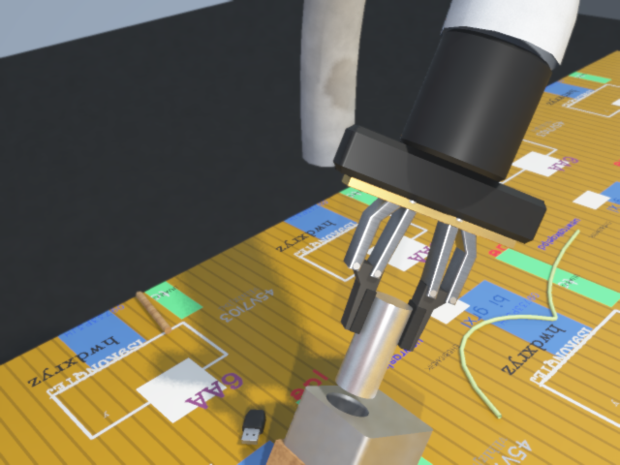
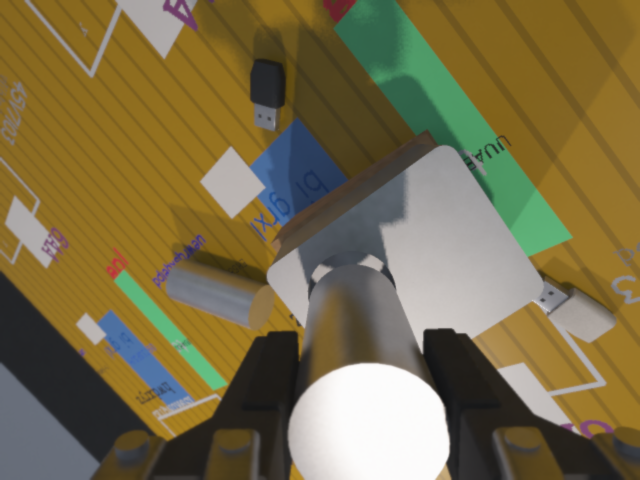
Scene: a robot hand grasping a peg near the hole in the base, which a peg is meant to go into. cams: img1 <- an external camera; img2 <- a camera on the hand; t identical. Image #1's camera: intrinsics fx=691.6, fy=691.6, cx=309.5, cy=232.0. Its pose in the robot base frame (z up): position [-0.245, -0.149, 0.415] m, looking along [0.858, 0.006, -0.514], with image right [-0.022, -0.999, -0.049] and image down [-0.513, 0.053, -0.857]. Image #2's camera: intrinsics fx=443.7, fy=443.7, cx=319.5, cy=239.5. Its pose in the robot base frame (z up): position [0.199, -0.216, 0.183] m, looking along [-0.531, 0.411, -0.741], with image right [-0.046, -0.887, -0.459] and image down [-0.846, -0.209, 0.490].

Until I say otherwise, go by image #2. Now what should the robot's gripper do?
It's lined up and straight, so push it straight in.
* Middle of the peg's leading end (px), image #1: (355, 387)
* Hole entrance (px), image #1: (347, 404)
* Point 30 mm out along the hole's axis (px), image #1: (363, 365)
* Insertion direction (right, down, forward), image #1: [-0.36, 0.92, 0.15]
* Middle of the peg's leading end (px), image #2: (353, 307)
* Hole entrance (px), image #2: (351, 294)
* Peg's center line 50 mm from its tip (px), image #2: (363, 392)
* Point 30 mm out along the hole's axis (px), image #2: (354, 329)
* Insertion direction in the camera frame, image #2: [0.04, -0.22, 0.97]
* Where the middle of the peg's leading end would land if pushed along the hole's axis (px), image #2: (352, 294)
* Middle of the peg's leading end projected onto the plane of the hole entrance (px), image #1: (347, 404)
